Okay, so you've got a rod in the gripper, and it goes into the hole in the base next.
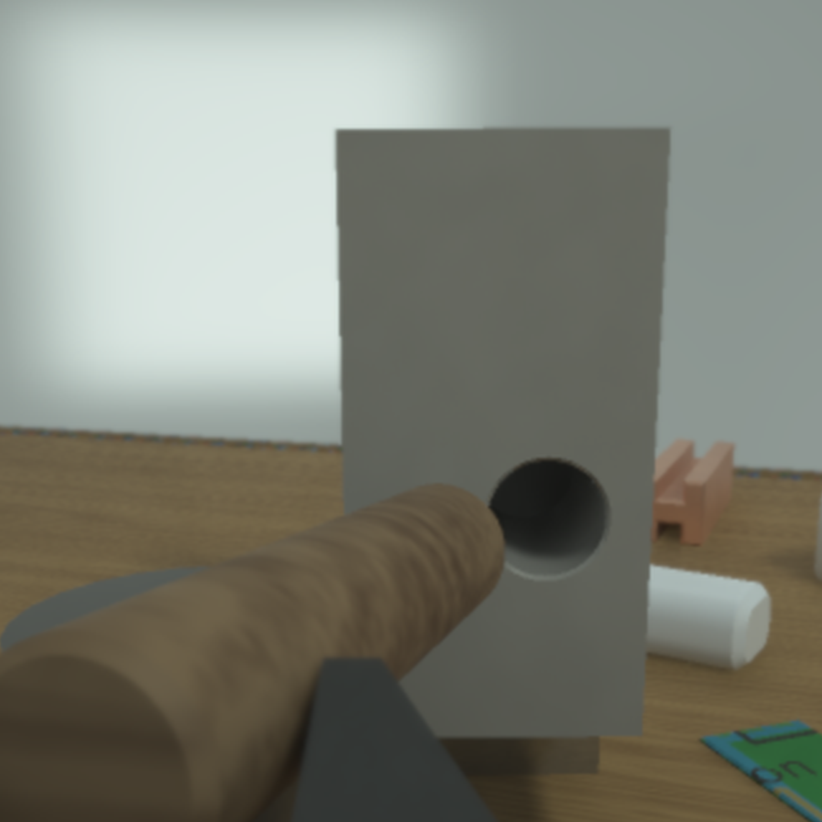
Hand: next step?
Swing the rod's tail end 16 deg right and 6 deg down in the image, pivoting on its tip. Move the rod 17.8 mm right and 5.8 mm down in the image. Then slide it straight in.
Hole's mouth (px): (547, 519)
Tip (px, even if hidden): (441, 548)
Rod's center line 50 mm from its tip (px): (293, 643)
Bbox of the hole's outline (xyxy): [487, 461, 606, 576]
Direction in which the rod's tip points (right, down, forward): [0.27, -0.13, 0.95]
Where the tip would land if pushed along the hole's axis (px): (436, 485)
